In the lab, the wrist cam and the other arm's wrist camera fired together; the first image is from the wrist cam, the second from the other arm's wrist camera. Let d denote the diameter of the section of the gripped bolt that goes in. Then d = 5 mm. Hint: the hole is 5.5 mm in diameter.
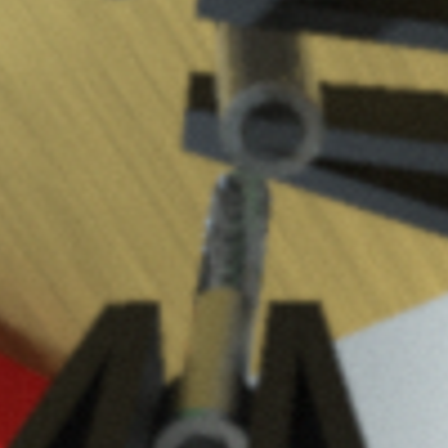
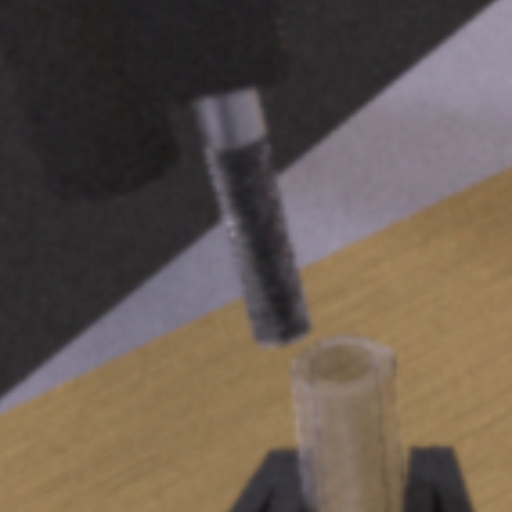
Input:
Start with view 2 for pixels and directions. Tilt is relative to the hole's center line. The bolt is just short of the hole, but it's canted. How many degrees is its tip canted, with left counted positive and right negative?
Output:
-7°
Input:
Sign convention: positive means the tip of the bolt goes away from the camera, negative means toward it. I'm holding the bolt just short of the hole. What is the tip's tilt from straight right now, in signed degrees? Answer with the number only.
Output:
-7
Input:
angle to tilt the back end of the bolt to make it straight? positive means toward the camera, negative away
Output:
+7°
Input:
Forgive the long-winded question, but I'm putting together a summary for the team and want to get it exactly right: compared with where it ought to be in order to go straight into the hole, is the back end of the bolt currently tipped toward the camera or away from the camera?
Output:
Away
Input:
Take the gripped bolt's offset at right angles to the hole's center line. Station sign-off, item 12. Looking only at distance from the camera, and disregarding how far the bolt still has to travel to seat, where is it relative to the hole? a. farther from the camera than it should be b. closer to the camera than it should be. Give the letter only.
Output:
a
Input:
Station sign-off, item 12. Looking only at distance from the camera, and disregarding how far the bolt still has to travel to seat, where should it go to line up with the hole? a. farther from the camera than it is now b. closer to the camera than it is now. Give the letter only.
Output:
b
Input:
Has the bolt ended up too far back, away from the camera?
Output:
Yes
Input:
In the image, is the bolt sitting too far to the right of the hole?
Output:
No
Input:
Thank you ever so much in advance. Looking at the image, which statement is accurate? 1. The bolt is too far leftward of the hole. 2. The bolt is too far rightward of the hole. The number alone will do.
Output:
1
